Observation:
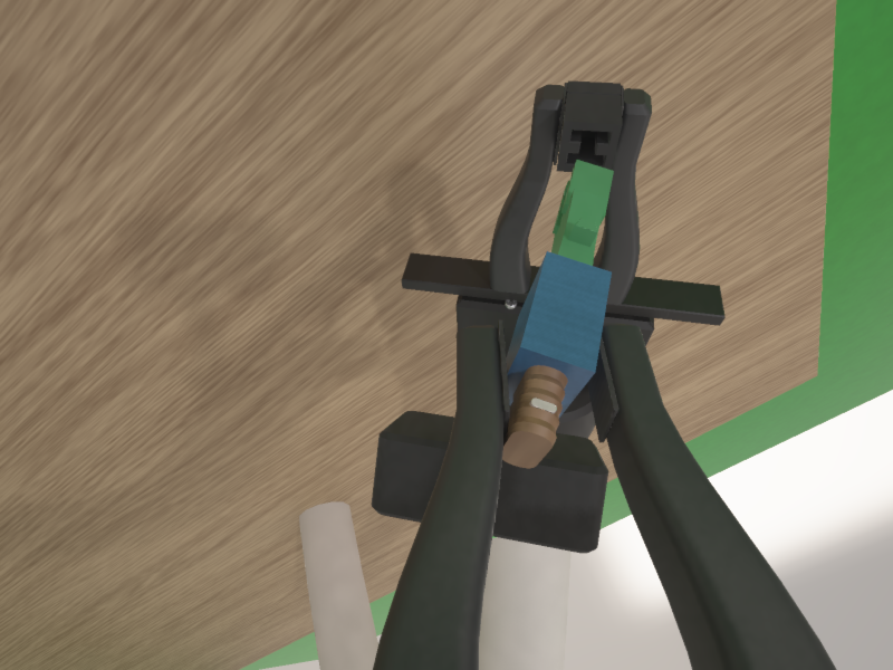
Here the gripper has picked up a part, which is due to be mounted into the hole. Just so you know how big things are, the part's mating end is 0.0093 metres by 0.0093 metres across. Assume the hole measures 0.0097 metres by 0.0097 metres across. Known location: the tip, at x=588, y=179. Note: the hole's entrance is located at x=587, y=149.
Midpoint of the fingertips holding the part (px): x=543, y=337
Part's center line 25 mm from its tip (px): x=572, y=246
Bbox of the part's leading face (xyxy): [567, 160, 611, 198]
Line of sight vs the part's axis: 35.4°
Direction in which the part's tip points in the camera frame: [0.30, -0.78, 0.55]
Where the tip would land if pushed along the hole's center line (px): x=589, y=154
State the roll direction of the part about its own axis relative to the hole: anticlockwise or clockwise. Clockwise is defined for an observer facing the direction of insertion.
Clockwise
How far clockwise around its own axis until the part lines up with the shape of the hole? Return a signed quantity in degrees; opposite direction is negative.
-10.8
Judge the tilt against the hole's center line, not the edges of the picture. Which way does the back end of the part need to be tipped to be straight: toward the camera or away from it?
The back end needs to be tipped toward the camera.
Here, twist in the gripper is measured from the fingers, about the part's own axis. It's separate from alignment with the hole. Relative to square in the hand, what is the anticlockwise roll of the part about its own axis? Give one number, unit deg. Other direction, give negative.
-10.1
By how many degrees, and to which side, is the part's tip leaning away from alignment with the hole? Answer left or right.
6.8 degrees, right
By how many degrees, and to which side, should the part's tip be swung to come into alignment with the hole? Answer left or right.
6.8 degrees, left
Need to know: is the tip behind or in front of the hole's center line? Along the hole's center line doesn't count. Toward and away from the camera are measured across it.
Behind
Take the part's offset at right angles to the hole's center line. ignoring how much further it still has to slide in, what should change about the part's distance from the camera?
make it closer
